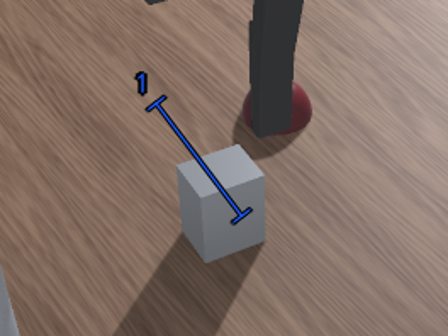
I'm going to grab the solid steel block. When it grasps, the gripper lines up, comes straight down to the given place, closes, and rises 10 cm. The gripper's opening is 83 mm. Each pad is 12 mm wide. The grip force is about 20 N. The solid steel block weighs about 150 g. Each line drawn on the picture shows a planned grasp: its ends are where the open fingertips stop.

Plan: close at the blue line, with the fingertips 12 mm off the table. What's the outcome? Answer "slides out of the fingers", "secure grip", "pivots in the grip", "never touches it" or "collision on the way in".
collision on the way in
